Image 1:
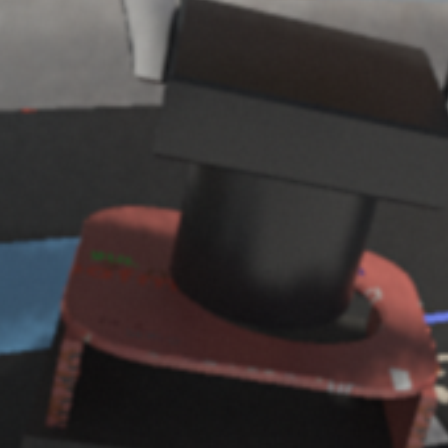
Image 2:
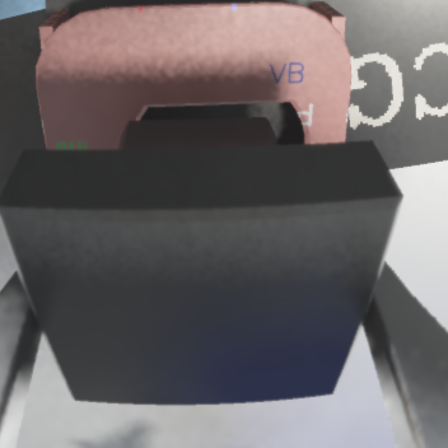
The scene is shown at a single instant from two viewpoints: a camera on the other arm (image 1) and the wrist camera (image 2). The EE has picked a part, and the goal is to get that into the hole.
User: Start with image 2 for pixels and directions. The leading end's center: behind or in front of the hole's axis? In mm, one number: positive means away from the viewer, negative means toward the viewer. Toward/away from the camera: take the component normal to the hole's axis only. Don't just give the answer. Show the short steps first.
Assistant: Image 2: leading end at (198, 158), hole at (220, 155)
Image 1: leading end at (262, 281), hole at (285, 294)
Let g be the gap along the axis, d the offset away from image 2's camera, and s the offset to the right in image 2
s ≈ -5.0 mm
In image 2 it looks -0.1 mm out along the axis: 0.5 g + 0.86 d + 0.04 s = -0.1
In image 1 it looks 1.4 mm out along the axis: 0.92 g - 0.38 d + 0.09 s = 1.4
Solving: g = 1.7 mm, d = -0.8 mm
Answer: -0.8
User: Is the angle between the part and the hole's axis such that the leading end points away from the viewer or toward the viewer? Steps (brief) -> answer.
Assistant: If it were straight, the part would be seen about 30° from end-on
It's seen about 35° from end-on
Its rear end leans 35 - 30 = 5° away from the viewer, so its leading end points toward the viewer
Answer: toward
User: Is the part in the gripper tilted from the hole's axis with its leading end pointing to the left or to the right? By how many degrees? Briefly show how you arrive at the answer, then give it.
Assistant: Leading end at (198, 158)
30 mm back along its center line: (200, 256)
If it were straight, that would be at (203, 246)
The difference has a component of 4.5 px to the left
At about 5.85 px/mm, that's 4.5 / 5.85 = 0.8 mm
Its rear end leans asin(0.8 / 30) = 2° that way, so its leading end points to the right
Answer: 2° right
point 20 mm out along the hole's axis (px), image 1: (309, 202)
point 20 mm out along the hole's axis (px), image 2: (228, 207)
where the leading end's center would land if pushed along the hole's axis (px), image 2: (198, 154)
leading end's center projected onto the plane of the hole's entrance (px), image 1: (260, 288)
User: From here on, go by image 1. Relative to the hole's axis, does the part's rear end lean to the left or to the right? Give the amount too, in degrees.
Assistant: 0°
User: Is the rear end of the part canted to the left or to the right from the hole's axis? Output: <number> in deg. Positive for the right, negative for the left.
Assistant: 0
